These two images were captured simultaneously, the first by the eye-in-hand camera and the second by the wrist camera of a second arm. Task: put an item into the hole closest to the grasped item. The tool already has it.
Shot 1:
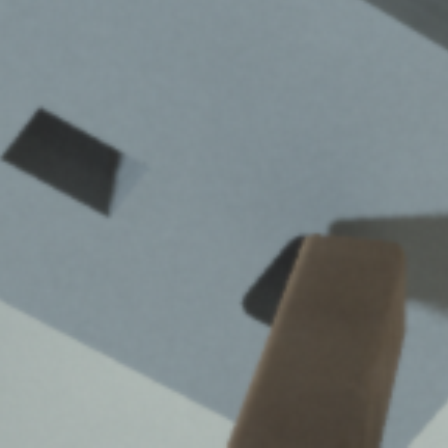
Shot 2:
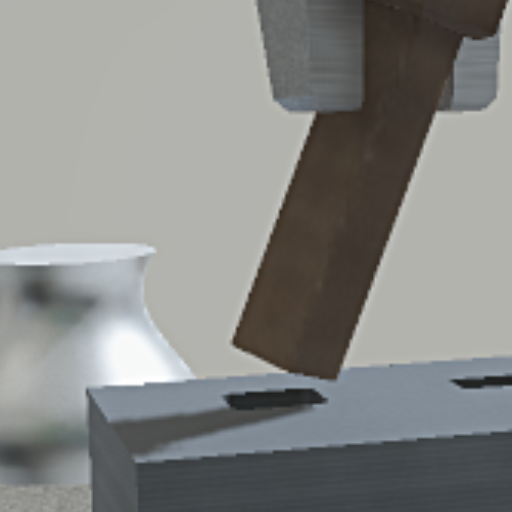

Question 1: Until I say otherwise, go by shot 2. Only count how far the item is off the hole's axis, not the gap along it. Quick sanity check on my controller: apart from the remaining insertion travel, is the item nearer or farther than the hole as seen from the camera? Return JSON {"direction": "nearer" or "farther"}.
{"direction": "nearer"}

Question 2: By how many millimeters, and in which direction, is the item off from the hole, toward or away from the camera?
5 mm toward the camera

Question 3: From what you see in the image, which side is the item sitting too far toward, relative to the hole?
The right

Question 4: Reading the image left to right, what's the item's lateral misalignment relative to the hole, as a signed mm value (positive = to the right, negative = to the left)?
+1 mm

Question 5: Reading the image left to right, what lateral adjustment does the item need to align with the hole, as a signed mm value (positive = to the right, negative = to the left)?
-1 mm

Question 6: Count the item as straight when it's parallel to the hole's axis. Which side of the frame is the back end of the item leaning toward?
Right
